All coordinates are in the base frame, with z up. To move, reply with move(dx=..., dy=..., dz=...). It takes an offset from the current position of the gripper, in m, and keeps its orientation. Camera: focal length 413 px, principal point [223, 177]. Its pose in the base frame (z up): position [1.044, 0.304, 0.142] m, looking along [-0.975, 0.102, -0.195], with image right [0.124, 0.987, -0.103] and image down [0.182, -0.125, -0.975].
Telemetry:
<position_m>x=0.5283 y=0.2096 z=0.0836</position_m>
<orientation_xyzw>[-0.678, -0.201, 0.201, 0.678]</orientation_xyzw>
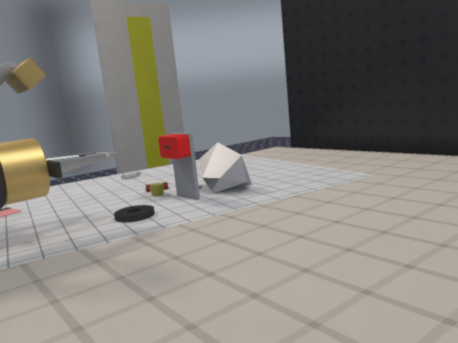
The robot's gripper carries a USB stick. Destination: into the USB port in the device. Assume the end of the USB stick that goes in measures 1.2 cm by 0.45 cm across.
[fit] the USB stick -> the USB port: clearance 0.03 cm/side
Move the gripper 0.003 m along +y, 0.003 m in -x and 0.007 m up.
move(dx=-0.0030, dy=0.0030, dz=0.0070)
